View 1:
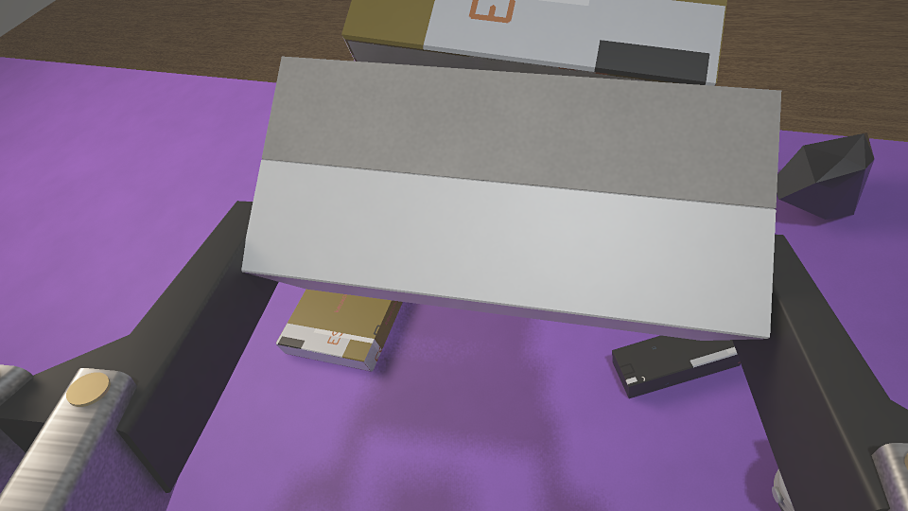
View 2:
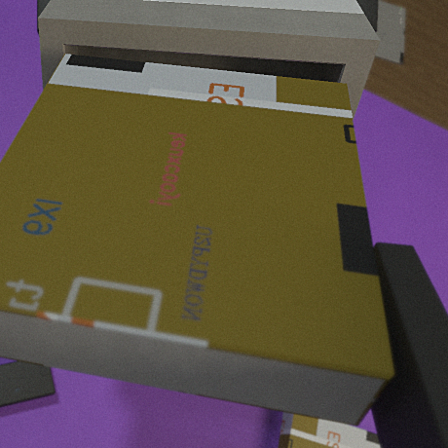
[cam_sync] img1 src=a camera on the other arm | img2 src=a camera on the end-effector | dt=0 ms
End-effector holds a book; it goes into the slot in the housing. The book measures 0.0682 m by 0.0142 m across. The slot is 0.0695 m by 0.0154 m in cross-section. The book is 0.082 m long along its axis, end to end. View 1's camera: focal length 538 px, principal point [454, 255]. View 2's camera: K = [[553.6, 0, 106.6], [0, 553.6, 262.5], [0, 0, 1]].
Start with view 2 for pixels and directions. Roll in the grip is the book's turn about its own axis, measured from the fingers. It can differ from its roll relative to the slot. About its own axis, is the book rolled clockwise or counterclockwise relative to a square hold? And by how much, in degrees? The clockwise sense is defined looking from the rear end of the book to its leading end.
0°
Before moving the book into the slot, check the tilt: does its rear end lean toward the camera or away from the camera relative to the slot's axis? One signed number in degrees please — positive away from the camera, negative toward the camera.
4
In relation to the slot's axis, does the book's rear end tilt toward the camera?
no
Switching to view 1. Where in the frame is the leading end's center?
[518, 81]
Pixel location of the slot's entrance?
[516, 109]
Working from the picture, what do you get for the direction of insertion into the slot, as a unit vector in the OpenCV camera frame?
[-0.13, 0.98, -0.15]
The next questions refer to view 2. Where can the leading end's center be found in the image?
[197, 93]
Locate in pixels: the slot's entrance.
[196, 84]
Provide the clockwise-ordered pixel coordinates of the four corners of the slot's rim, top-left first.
[64, 45], [343, 65], [325, 122], [66, 102]
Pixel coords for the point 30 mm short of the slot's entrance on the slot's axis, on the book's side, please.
[193, 142]
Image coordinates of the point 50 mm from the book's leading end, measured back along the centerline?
[169, 223]
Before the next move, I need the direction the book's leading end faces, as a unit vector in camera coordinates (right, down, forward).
[0.22, -0.70, 0.68]
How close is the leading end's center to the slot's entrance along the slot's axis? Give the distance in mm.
5.6 mm
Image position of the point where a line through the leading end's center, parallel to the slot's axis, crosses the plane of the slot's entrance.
[197, 84]
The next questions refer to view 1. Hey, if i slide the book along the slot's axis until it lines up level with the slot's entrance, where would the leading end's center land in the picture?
[514, 108]
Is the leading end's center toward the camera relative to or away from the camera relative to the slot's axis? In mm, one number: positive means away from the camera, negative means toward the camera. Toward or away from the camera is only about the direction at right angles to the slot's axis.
-0.2
